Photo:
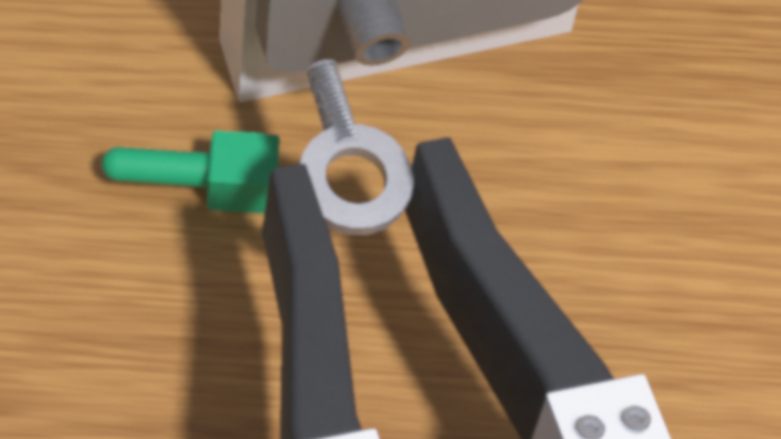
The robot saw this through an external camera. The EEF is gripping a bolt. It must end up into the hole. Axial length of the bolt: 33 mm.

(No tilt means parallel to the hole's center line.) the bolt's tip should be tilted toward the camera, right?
no

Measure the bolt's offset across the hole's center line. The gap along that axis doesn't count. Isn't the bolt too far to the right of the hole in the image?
No

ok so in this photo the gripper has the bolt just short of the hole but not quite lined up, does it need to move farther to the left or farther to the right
farther to the right

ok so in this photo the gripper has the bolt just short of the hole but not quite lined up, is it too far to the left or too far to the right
too far to the left

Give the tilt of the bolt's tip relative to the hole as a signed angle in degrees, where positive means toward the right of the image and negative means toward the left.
+2°
